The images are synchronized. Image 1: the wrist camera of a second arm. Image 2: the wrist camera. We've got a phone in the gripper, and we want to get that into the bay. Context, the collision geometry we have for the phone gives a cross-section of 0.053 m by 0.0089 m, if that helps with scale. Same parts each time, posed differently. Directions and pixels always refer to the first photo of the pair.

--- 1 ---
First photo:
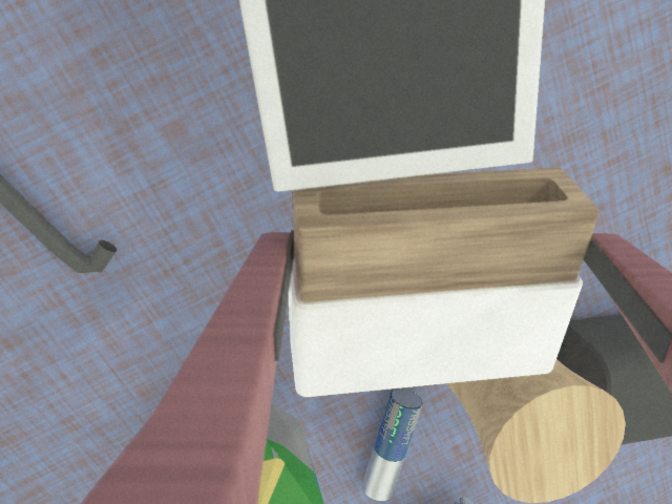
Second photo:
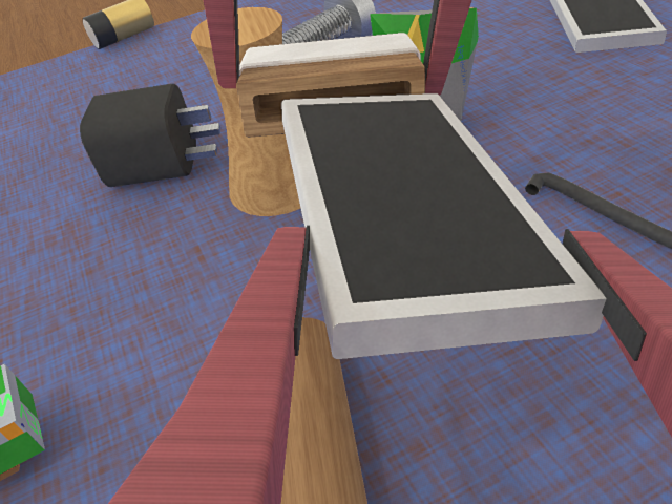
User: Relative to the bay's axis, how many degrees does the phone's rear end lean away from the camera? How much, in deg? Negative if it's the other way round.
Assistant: 3
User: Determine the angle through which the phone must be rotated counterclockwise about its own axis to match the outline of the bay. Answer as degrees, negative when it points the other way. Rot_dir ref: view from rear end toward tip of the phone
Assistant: 6
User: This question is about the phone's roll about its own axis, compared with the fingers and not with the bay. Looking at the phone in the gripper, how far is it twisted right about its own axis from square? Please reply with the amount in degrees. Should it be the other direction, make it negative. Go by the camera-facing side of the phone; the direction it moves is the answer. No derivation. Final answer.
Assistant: -1
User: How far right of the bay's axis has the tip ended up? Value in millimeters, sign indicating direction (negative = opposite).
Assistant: -9.4
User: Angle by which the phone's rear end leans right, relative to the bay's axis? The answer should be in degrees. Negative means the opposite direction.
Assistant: -8
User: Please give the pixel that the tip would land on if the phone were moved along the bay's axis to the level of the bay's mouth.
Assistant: (397, 194)
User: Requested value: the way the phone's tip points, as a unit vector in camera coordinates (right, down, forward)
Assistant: [0.11, 0.84, 0.53]

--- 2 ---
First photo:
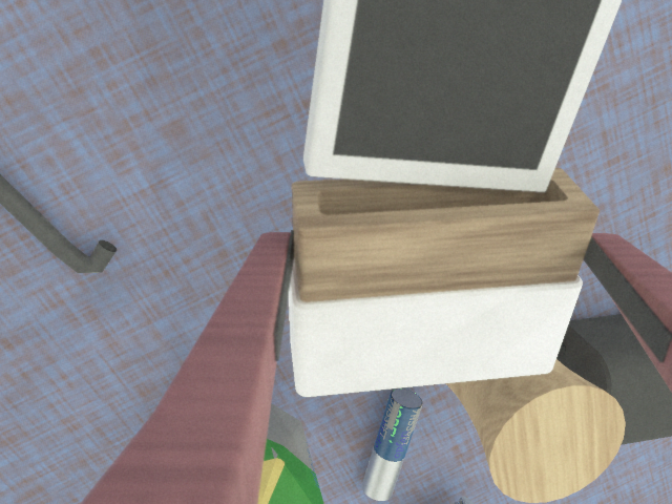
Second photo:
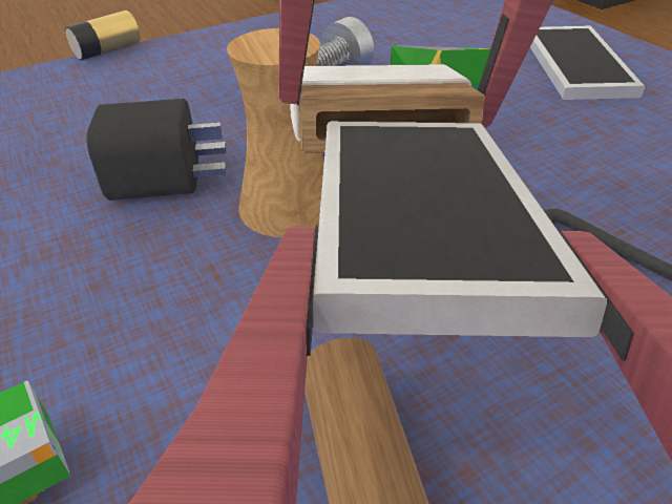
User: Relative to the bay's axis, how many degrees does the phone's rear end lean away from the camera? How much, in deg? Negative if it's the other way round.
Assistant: 4
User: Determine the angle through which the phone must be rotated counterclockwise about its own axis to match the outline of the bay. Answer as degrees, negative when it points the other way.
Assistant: 0
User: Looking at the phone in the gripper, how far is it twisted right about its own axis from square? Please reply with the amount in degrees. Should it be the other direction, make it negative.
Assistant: 0
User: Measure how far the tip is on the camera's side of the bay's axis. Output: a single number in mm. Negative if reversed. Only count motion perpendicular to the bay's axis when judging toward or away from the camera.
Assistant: -1.7
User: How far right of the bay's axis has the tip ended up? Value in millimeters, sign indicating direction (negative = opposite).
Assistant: -3.9
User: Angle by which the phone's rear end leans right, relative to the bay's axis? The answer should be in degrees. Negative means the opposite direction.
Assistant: 7
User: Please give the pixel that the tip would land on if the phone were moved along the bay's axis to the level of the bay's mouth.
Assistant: (424, 189)
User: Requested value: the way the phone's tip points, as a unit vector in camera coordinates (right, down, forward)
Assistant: [-0.15, 0.81, 0.56]

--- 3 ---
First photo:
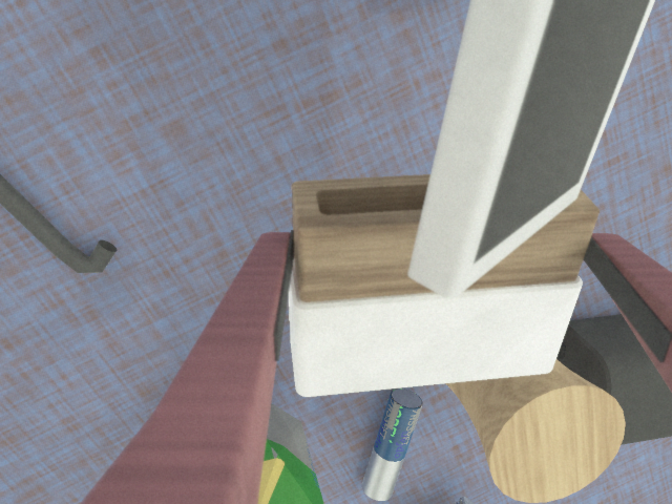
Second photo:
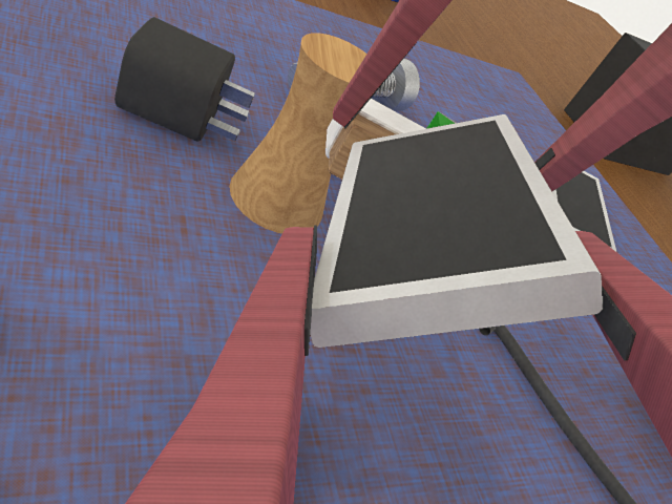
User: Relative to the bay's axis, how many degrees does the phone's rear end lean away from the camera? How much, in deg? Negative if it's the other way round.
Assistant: 4
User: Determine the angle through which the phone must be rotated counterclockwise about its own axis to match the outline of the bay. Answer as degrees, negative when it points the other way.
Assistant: -41
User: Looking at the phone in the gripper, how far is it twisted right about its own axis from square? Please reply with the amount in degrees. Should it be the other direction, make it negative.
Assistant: 13
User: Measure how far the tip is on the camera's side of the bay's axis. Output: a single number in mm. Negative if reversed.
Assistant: 13.8
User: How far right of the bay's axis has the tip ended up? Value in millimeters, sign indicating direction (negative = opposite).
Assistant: 13.2
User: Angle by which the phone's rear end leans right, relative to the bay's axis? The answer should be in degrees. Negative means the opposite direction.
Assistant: 5
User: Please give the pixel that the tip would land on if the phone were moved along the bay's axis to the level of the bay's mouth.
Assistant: (501, 242)
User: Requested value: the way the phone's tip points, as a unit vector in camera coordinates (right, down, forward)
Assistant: [-0.11, 0.82, 0.56]

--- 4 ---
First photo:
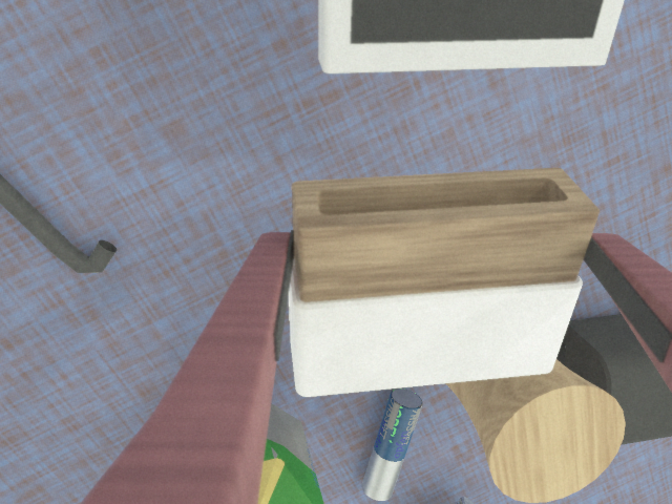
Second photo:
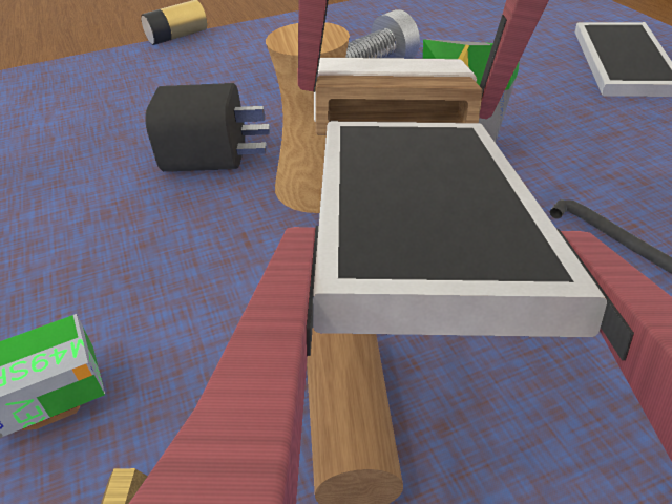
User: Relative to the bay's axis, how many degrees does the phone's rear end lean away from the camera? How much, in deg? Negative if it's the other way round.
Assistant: 0
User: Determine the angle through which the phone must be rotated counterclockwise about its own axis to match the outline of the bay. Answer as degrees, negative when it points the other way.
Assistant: 0
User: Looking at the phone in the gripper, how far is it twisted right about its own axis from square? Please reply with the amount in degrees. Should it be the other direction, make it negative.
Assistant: 0
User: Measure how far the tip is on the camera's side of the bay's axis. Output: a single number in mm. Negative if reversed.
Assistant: 0.0
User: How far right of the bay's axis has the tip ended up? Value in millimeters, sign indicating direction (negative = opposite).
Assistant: 0.0
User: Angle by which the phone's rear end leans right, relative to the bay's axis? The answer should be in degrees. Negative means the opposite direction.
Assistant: 0
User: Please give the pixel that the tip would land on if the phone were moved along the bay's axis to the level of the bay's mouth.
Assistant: (442, 195)
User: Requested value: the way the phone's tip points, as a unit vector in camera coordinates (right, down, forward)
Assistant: [-0.02, 0.80, 0.60]

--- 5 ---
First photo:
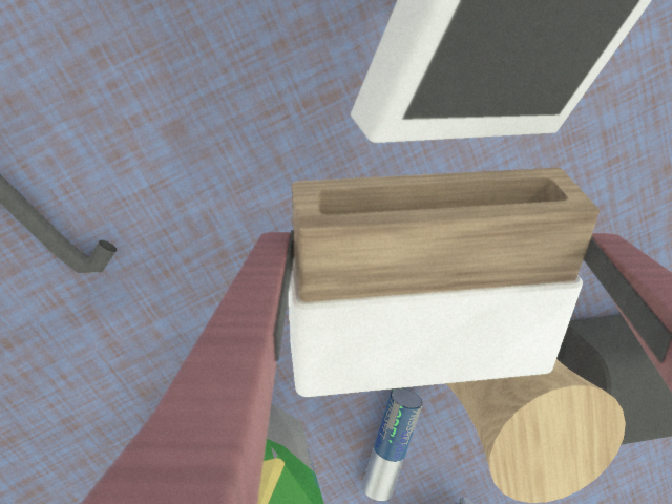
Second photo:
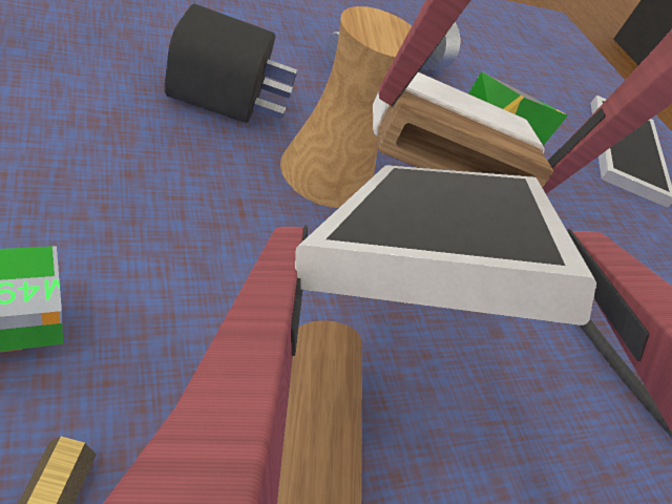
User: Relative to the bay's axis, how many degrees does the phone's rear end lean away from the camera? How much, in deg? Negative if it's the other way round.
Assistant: -5
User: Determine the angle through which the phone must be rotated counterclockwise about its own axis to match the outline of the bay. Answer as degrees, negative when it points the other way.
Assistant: -22
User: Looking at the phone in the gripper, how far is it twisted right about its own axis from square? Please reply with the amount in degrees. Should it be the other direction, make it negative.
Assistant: -2
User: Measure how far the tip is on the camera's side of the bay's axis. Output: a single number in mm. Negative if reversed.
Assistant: -4.9
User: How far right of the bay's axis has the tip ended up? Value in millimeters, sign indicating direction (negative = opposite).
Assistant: 2.1
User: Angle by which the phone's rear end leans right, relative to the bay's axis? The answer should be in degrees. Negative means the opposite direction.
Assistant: 19
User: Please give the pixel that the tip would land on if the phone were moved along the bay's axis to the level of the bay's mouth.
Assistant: (453, 185)
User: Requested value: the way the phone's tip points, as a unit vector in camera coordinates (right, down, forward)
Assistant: [-0.32, 0.66, 0.68]
